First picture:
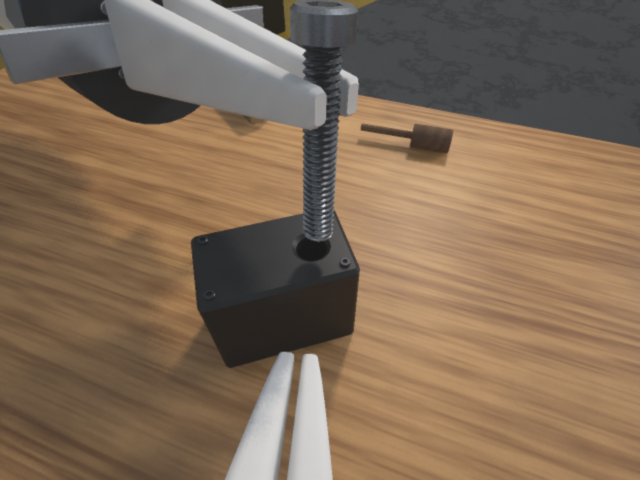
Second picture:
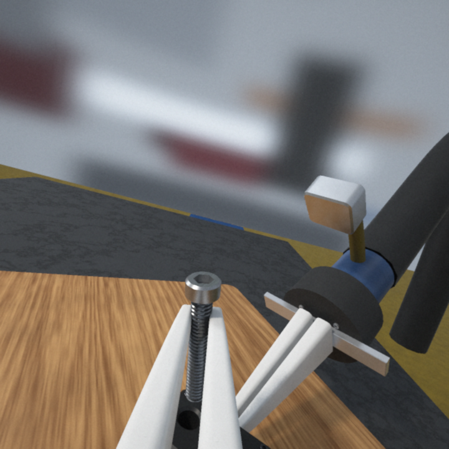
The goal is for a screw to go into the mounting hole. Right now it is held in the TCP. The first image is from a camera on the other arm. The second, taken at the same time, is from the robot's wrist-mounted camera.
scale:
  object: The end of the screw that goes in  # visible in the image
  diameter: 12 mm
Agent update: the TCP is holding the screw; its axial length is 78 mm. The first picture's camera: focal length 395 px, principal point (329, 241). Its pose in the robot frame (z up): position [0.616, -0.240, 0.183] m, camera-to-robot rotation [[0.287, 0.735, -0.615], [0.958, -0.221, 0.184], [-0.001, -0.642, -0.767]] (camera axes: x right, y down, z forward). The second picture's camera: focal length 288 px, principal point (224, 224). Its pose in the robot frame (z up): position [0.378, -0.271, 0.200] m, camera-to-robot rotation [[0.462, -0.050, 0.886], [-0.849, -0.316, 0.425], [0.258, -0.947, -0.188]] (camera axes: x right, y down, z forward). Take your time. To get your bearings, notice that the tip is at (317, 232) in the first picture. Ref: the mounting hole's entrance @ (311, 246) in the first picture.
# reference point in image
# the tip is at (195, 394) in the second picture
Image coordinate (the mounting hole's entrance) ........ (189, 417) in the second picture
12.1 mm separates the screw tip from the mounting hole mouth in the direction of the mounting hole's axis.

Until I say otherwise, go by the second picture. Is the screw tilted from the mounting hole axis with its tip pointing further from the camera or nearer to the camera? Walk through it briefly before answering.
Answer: If it were straight, the screw would be seen about 48° from end-on
It's seen about 41° from end-on
Its top leans 48 - 41 = 7° nearer to the camera, so its tip points further from the camera
So: further
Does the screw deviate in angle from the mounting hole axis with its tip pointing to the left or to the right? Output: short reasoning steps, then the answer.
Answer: Tip at (195, 394)
50 mm back along its center line: (200, 324)
If it were straight, that would be at (216, 320)
The difference has a component of 14.3 px to the left
At about 1.81 px/mm, that's 14.3 / 1.81 = 7.9 mm
Its top leans asin(7.9 / 50) = 9° that way, so its tip points to the right
So: right
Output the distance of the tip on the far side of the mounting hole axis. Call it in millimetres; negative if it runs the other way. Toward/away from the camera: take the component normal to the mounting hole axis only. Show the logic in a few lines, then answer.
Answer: The second picture: tip at (195, 394), mounting hole at (189, 417)
The first picture: tip at (317, 232), mounting hole at (311, 246)
Let g be the gap along the axis, d the offset away from the second picture's camera, and s the offset to the right in the second picture
s ≈ -0.5 mm
In the second picture it looks 11.6 mm out along the axis: 0.71 g + 0.71 d = 11.6
In the first picture it looks 5.1 mm out along the axis: 0.63 g - 0.64 d - 0.43 s = 5.1
Solving: g = 12.1 mm, d = 4.3 mm
So: +4.3
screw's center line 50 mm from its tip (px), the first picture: (321, 105)
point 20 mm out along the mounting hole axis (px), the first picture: (309, 213)
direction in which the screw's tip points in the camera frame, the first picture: [-0.04, 0.78, 0.62]
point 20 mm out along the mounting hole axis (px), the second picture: (197, 389)
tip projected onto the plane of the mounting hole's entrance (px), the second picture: (190, 411)
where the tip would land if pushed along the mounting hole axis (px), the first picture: (318, 252)
